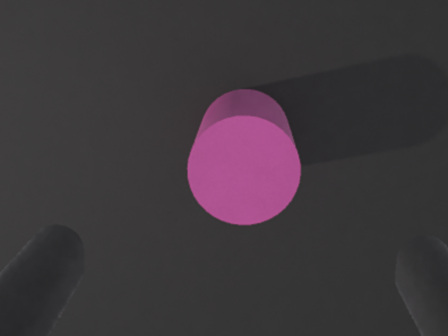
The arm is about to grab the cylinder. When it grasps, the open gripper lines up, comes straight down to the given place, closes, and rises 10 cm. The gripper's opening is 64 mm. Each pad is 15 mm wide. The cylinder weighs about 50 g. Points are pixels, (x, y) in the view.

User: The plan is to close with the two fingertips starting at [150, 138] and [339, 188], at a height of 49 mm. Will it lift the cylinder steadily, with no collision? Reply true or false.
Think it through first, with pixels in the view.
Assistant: Way in: clear.
The fingers overlap it by 8 mm from their tips.
Width at the pads: 34 mm
Once gripped, the pads press on it head-on.
Weight: about 50 g
Center of mass: [244, 149], 1 mm horizontally from the middle of where it's gripped
The pads can hold that.
Answer: true
